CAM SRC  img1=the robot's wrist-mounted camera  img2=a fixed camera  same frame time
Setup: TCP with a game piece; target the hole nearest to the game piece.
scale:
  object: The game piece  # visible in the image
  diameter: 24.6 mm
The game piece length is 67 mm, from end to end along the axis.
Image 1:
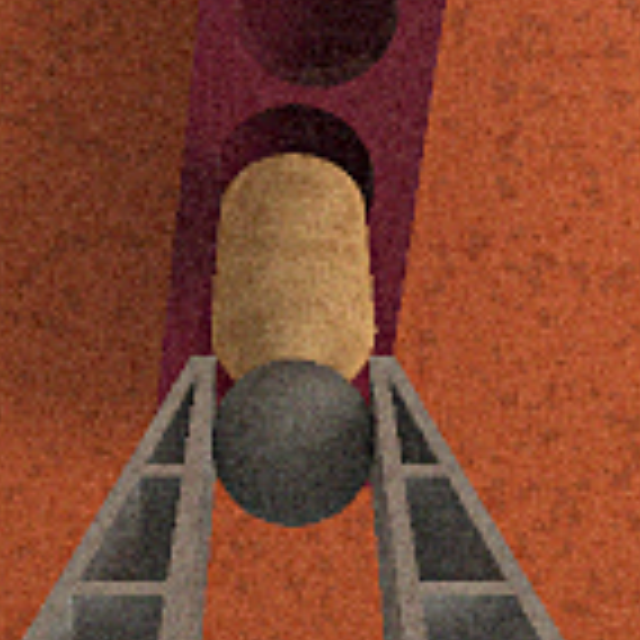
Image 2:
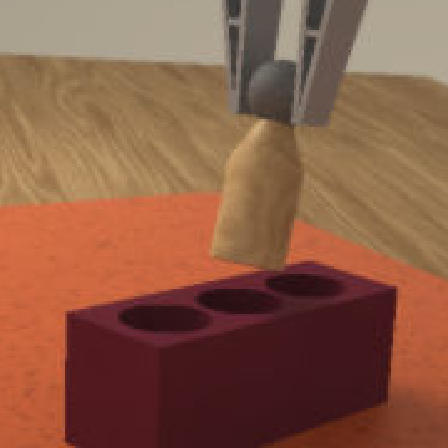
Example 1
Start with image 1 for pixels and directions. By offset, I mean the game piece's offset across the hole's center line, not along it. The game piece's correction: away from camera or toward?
Toward the camera.
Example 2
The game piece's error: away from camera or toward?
Away from the camera.
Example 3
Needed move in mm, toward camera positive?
2.3 mm
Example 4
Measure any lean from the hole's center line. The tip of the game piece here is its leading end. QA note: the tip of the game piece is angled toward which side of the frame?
Left
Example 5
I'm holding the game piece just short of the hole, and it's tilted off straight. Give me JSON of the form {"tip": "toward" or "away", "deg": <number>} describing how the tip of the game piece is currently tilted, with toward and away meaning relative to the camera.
{"tip": "toward", "deg": 16}
